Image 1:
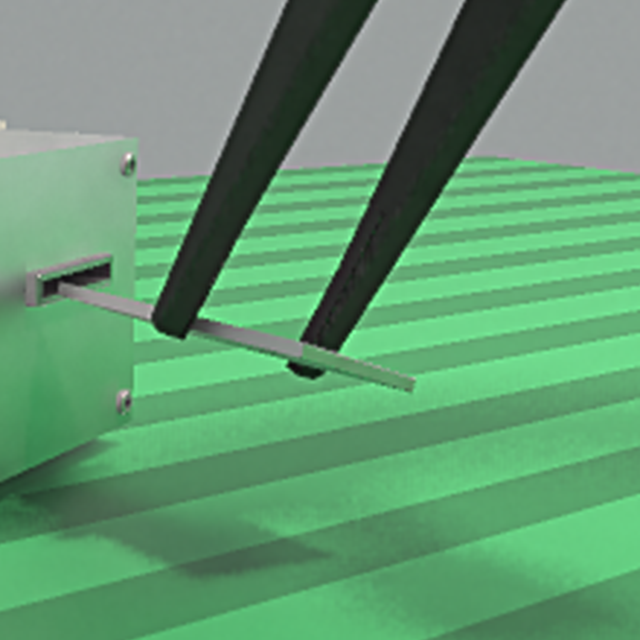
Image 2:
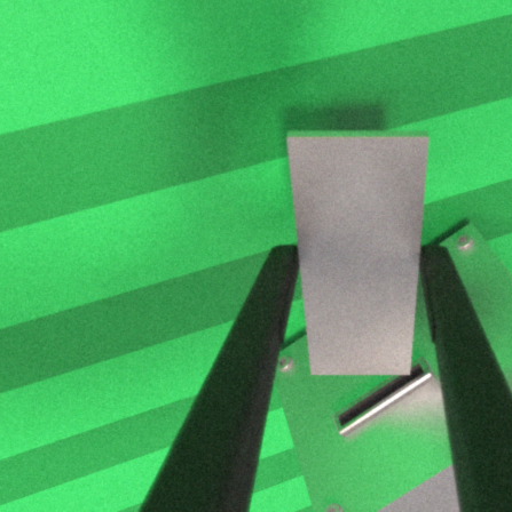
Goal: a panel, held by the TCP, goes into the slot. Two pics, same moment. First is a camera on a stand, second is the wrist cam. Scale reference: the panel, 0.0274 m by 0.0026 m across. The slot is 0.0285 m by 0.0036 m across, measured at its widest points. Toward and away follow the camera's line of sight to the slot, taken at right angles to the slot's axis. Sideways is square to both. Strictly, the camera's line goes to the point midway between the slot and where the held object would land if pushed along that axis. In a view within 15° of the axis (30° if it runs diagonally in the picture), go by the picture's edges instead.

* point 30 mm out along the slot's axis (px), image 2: [325, 352]
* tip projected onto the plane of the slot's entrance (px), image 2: [373, 382]
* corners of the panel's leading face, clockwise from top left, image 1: [59, 281], [167, 315], [163, 327], [55, 294]

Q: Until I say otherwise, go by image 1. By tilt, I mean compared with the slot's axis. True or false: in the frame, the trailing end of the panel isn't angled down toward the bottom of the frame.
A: False

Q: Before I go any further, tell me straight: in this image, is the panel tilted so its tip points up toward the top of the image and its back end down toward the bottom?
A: Yes
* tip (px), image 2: [360, 371]
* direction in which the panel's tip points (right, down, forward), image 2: [0.00, 0.73, 0.68]
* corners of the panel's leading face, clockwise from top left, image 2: [311, 367], [409, 367], [409, 375], [311, 375]
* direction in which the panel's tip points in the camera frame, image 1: [-0.67, -0.07, 0.74]
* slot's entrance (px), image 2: [380, 394]
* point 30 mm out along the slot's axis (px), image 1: [210, 291]
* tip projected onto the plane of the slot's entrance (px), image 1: [77, 302]

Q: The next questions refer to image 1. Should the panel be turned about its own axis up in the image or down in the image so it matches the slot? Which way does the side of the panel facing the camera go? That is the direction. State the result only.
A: down
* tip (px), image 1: [112, 305]

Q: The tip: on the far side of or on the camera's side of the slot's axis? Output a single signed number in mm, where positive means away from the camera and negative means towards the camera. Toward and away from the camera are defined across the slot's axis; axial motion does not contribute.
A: 1.1

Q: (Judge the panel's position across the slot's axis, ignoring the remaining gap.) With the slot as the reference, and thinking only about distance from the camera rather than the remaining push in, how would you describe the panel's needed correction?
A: Closer to the camera
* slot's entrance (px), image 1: [77, 279]
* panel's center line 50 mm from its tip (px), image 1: [260, 343]

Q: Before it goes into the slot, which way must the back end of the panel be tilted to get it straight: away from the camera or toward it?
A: The back end must be tilted 29° away from the camera.

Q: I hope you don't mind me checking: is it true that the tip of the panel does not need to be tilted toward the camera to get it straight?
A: No
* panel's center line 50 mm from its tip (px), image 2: [359, 241]
